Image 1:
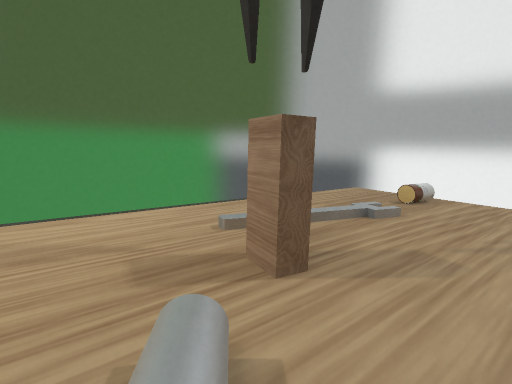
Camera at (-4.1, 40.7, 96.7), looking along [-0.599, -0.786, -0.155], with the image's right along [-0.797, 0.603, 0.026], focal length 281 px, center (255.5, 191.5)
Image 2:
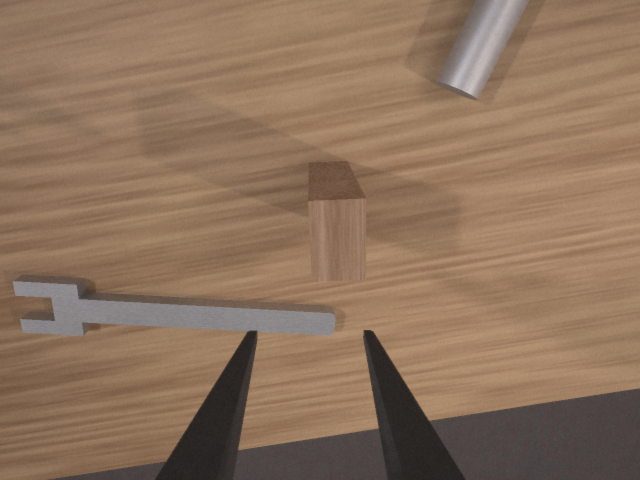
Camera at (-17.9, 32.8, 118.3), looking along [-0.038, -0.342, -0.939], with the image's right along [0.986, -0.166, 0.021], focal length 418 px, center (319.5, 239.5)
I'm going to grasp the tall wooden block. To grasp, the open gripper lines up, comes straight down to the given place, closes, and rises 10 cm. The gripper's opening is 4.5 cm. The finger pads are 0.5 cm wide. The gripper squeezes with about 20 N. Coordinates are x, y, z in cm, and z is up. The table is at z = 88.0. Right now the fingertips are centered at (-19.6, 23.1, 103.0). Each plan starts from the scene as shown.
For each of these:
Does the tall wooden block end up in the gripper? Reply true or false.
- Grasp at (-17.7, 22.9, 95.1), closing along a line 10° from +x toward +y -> false
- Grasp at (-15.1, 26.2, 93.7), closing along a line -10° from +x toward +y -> false
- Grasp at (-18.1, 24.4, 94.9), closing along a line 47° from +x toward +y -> false
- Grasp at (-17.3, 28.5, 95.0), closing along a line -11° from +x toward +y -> false
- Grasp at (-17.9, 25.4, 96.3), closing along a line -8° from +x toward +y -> true
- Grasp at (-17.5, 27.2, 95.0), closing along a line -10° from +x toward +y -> true
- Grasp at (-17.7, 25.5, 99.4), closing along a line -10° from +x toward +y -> false
